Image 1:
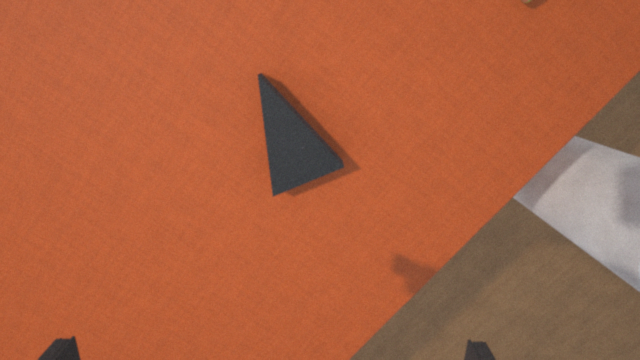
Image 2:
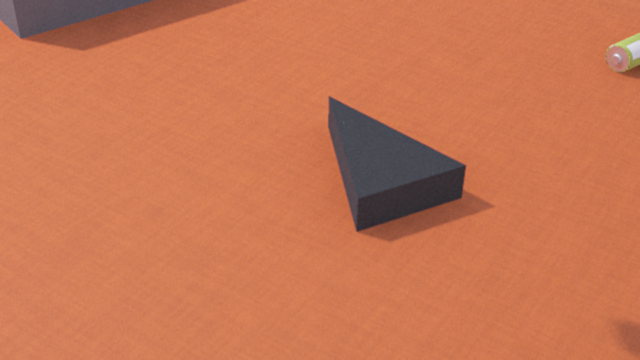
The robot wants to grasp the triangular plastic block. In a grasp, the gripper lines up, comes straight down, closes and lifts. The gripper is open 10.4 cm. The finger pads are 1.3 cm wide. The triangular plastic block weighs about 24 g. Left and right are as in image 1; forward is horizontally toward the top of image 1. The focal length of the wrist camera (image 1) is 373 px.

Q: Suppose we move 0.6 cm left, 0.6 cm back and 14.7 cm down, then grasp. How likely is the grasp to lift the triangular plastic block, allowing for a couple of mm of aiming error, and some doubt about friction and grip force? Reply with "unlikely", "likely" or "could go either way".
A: could go either way

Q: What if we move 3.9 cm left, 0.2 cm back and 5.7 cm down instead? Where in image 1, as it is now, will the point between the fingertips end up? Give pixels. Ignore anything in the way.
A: (194, 255)

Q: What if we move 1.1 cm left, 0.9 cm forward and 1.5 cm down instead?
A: (242, 295)

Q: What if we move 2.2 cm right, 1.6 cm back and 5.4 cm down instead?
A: (340, 287)

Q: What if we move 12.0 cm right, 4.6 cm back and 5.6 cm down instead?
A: (552, 337)
